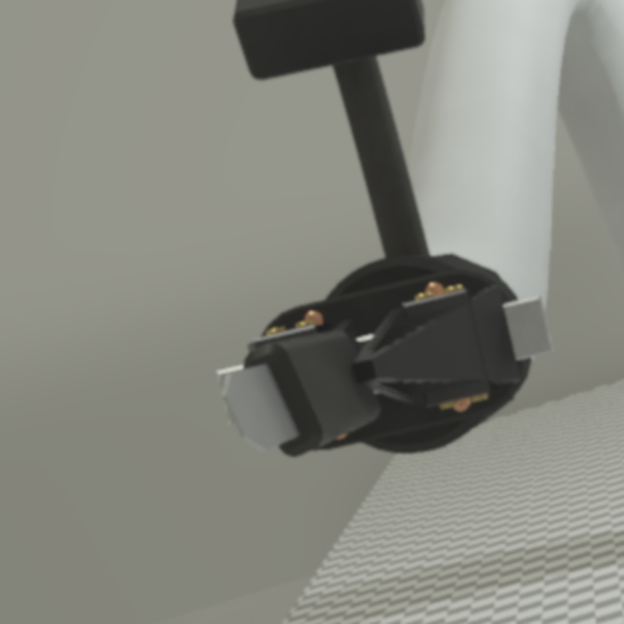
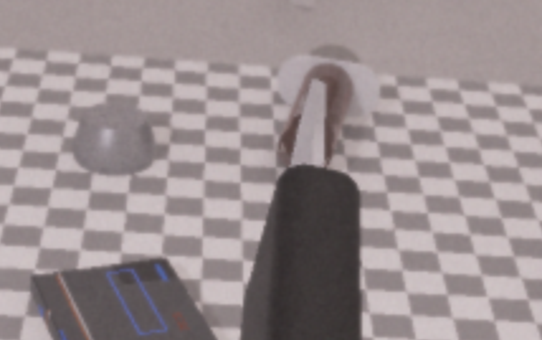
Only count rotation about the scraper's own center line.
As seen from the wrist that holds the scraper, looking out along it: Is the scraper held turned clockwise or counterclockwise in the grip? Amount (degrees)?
12 degrees clockwise
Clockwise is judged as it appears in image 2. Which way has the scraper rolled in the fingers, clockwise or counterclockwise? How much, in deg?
12 degrees clockwise
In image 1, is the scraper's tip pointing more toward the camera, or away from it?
toward
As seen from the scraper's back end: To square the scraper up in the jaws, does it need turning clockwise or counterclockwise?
counterclockwise
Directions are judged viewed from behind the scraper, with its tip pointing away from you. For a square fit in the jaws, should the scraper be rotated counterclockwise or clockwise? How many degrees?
12 degrees counterclockwise
